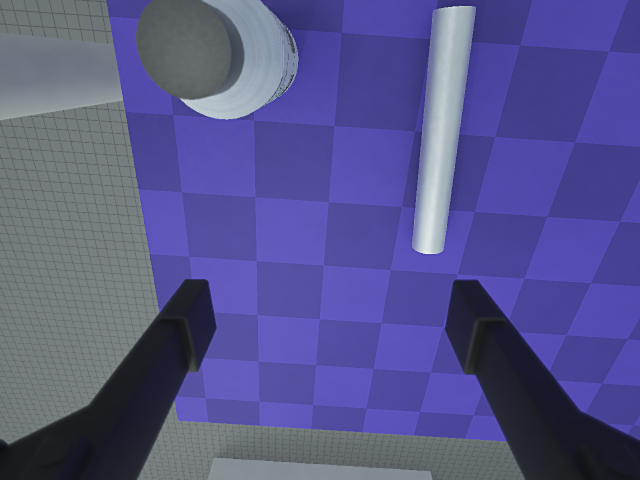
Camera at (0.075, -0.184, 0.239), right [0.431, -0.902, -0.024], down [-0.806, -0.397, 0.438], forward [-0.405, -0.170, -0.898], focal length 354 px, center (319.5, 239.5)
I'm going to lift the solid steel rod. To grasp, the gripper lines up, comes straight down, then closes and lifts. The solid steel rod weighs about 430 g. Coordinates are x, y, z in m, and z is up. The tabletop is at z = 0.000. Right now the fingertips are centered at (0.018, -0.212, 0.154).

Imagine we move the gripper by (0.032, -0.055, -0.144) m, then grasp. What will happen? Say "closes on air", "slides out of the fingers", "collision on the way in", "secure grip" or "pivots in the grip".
secure grip

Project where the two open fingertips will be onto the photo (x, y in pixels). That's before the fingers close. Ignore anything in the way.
(374, 166) and (481, 165)

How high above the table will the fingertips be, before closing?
0.010 m
